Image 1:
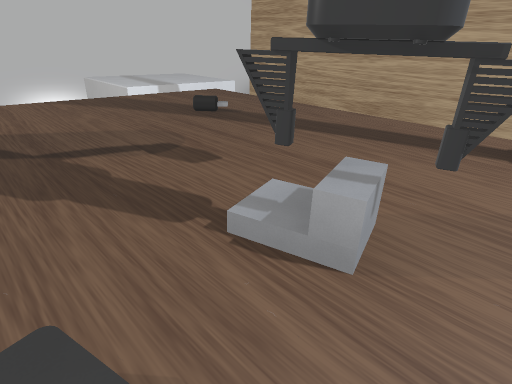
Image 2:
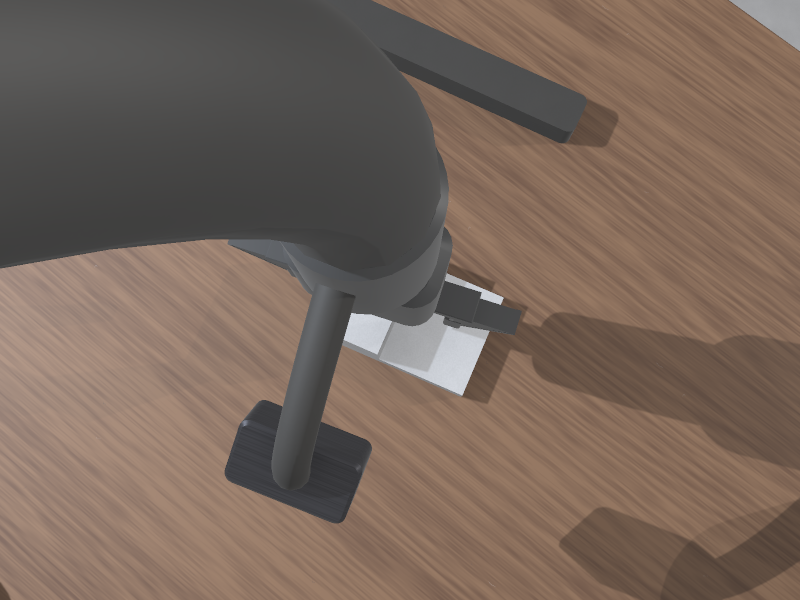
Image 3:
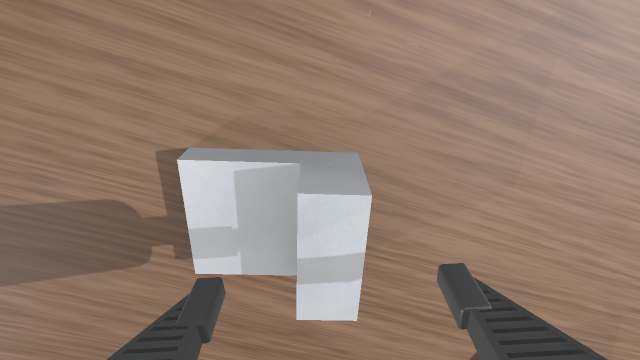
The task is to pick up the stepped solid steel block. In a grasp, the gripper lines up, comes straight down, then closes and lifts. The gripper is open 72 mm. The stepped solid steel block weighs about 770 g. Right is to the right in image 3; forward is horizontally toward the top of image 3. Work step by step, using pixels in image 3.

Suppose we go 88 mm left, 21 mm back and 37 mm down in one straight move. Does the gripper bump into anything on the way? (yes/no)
Path of the gripper's tip: (330, 279) to (135, 260)
Height above the table: 51 mm to 14 mm
After 28 mm, a finger hits the stepped solid steel block at (359, 259).
Answer: yes
